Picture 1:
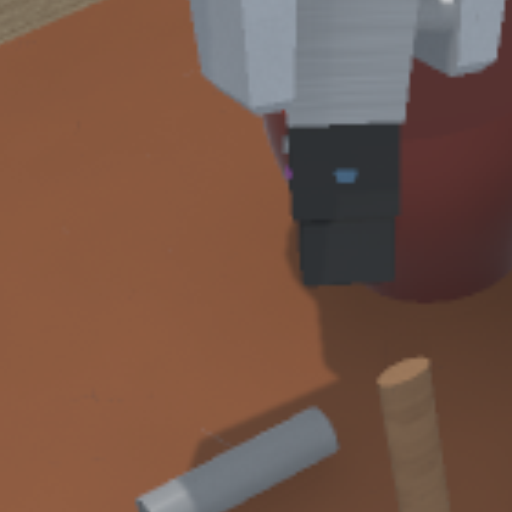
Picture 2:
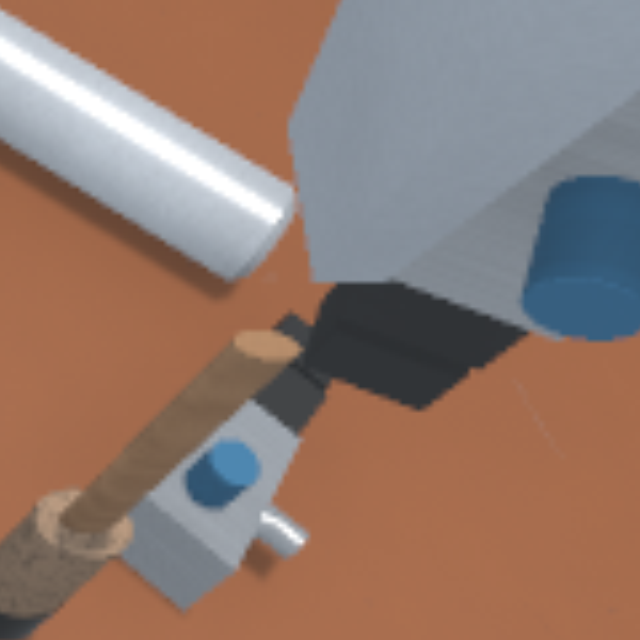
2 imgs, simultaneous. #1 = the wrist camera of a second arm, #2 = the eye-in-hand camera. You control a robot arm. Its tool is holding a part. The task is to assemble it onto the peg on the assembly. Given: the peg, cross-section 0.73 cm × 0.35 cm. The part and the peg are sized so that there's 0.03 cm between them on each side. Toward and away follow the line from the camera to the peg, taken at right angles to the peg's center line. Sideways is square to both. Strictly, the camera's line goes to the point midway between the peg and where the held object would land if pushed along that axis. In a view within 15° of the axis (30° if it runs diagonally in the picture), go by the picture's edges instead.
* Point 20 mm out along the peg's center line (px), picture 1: (384,244)
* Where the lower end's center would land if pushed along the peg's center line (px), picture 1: (359,344)
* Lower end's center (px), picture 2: (370,355)
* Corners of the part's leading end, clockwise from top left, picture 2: (320,297), (442,343), (422,414), (299,367)
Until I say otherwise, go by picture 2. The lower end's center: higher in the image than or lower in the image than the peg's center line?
Lower
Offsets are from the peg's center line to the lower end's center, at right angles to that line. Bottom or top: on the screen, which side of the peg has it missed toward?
bottom
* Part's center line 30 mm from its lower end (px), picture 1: (341,39)
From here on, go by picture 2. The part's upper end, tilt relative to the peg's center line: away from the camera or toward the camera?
Toward
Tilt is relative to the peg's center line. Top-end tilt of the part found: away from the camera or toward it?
The top end is tilted 14° toward the camera.
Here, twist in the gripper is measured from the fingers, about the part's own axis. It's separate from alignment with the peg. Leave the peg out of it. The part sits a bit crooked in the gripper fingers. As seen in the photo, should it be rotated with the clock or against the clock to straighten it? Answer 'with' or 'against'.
against
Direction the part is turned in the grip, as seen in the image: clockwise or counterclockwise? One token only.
clockwise
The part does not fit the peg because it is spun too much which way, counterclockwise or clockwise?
clockwise
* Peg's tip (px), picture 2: (267,345)
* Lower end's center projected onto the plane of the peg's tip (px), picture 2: (300,415)
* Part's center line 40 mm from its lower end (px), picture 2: (622,128)
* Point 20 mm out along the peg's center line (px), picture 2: (384,231)
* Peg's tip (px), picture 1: (403,371)
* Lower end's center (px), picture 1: (347,272)
